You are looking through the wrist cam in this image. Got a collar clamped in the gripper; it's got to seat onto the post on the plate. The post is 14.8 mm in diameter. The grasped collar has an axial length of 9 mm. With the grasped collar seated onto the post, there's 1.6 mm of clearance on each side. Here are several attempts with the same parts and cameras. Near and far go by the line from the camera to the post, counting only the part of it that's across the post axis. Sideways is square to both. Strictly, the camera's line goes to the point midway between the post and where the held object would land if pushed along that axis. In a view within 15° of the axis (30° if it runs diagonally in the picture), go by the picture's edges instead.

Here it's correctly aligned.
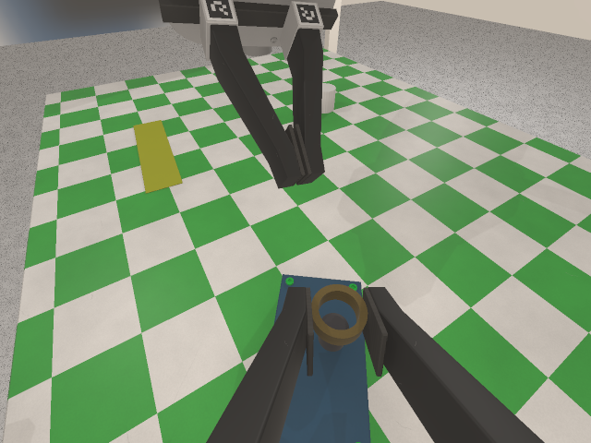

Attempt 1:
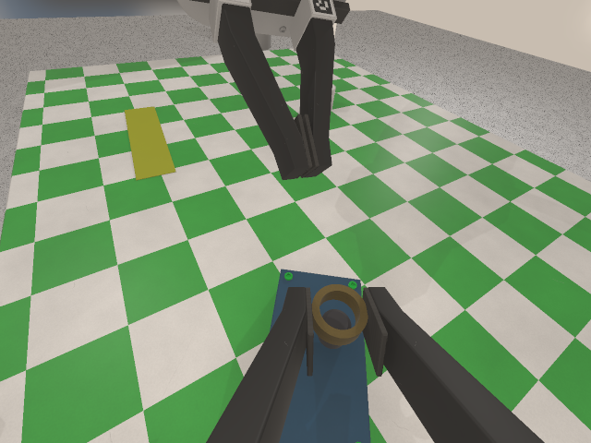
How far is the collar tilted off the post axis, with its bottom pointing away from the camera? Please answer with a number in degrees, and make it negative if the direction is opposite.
0
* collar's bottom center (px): [336, 317]
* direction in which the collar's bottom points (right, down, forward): [-0.08, 0.68, 0.73]

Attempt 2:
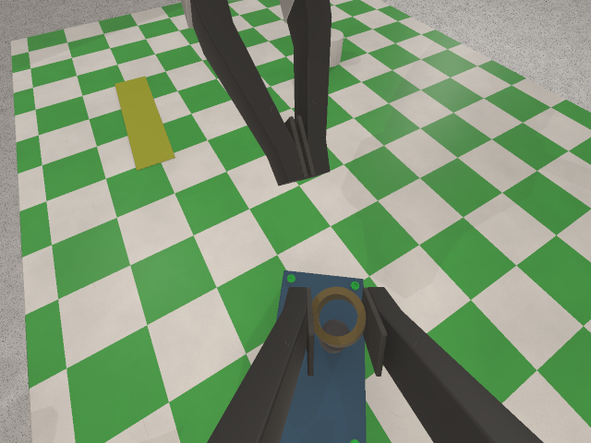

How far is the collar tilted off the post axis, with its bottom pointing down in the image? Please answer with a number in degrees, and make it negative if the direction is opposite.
0
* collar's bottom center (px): [338, 318]
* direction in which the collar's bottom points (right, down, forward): [0.22, 0.51, 0.83]

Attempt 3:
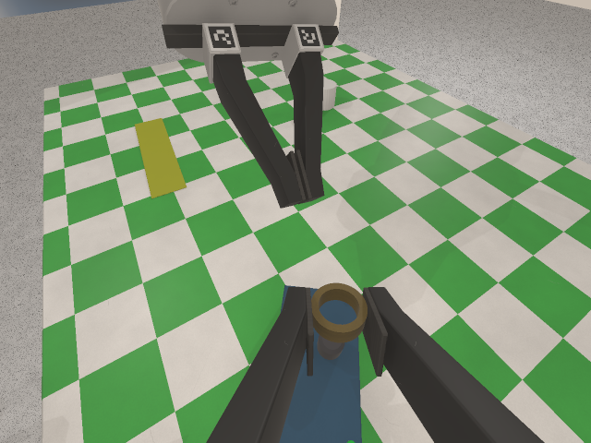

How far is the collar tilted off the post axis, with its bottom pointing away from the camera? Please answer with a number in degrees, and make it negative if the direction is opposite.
-11
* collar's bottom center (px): [337, 316]
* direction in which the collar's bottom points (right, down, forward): [0.02, 0.78, 0.63]

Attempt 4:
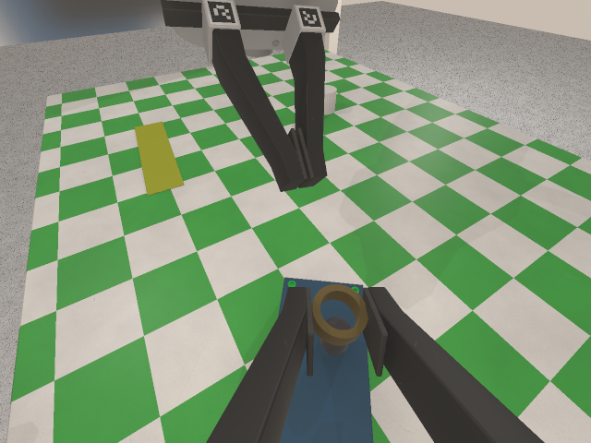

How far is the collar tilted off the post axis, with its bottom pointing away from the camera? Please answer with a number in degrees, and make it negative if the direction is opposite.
-2
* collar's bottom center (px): [335, 317]
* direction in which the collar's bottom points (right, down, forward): [-0.10, 0.68, 0.73]

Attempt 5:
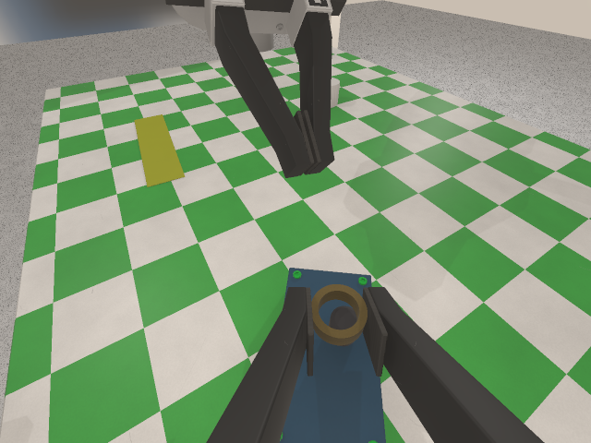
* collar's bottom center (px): [337, 317]
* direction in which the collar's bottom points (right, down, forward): [0.04, 0.68, 0.73]

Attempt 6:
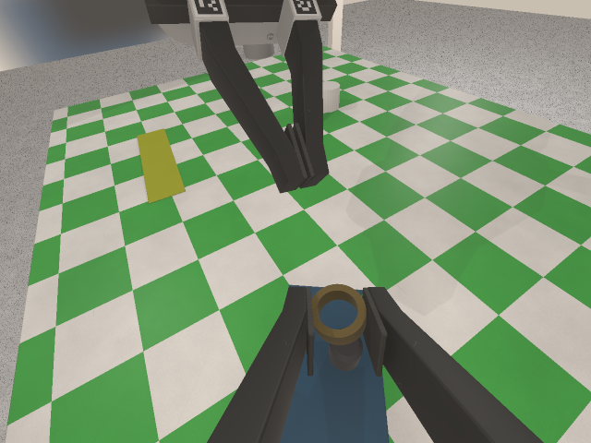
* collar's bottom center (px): [338, 317]
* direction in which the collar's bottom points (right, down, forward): [0.21, 0.68, 0.70]

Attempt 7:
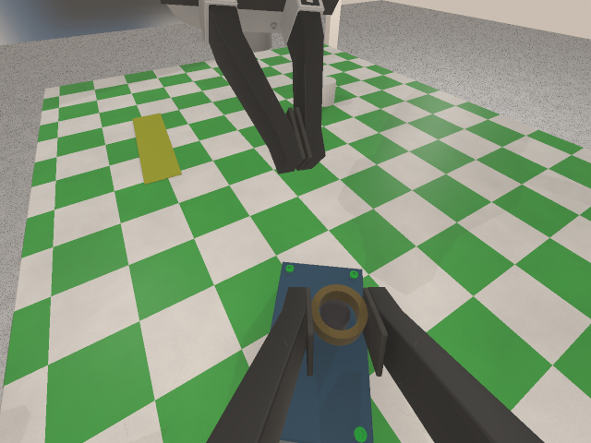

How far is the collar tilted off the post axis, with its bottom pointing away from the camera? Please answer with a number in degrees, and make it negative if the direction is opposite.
0
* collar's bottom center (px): [336, 317]
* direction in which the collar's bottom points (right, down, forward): [0.00, 0.67, 0.74]
